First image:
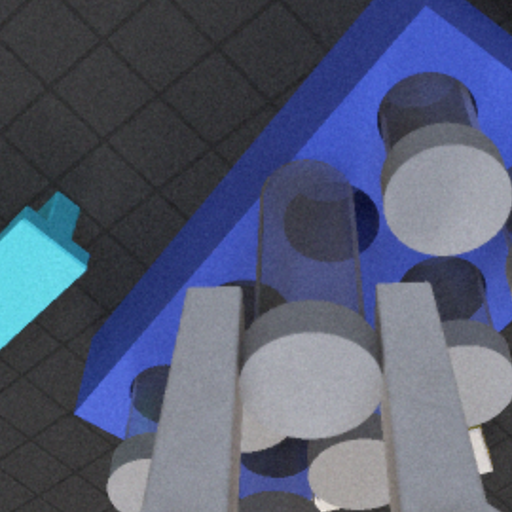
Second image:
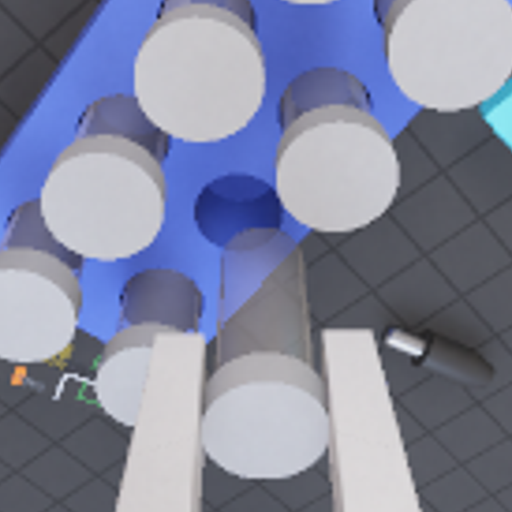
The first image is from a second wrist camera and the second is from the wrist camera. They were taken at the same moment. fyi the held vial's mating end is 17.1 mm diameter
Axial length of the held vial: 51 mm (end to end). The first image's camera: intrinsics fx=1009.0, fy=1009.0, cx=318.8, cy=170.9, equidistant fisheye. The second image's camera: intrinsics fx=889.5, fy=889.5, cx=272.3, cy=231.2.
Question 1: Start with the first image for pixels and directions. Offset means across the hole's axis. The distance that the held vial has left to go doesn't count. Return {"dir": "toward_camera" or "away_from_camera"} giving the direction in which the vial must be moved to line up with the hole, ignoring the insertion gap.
{"dir": "away_from_camera"}
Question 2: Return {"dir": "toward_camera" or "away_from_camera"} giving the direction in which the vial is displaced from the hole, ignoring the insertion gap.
{"dir": "toward_camera"}
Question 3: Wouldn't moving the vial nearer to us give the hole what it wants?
No
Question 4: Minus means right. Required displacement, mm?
-4.4 mm
